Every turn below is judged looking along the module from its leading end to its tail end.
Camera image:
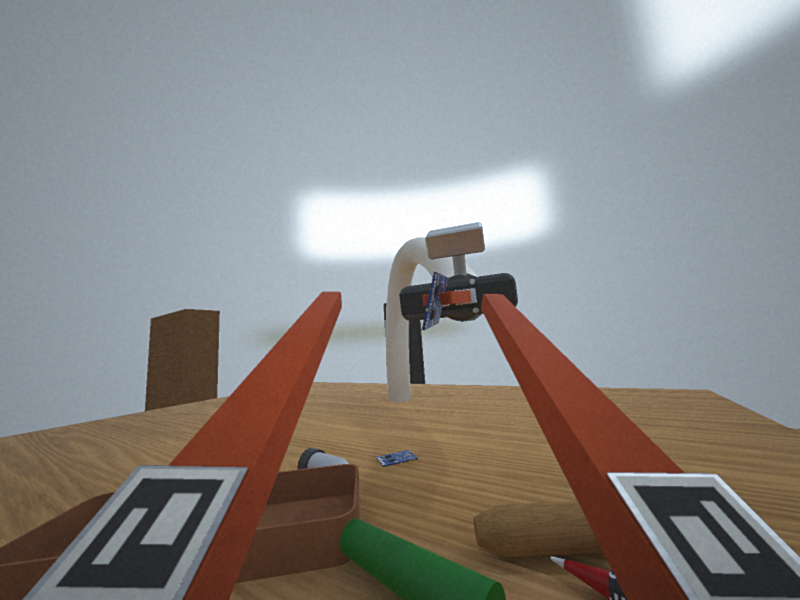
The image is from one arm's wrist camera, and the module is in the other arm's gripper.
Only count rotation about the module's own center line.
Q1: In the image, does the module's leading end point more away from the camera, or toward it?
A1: Toward

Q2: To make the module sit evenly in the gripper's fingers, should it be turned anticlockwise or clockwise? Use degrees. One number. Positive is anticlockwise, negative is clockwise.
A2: 19

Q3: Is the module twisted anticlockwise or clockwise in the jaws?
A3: Clockwise
